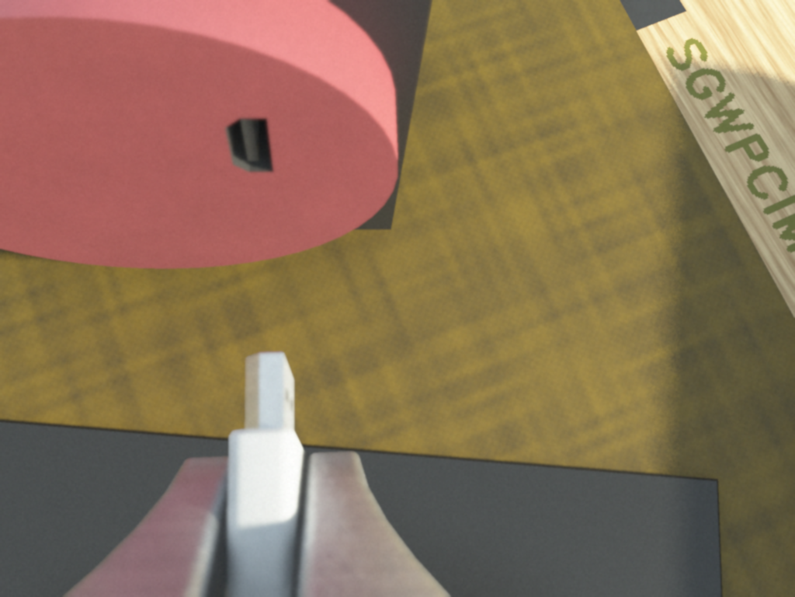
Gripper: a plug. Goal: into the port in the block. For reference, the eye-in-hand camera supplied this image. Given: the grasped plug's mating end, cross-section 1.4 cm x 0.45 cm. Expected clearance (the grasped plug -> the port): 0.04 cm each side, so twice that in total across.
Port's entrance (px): (249,146)
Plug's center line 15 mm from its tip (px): (269,493)
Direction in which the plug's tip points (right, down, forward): [-0.04, -0.95, 0.30]
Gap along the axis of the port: 27.9 mm
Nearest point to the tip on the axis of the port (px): (247,362)
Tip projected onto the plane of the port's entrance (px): (271,153)
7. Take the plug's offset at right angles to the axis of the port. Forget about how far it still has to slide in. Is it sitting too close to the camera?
No
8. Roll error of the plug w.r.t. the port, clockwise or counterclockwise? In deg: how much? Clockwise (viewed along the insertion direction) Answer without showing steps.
Counterclockwise, 3°
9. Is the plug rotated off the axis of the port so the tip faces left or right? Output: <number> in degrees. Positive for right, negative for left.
0
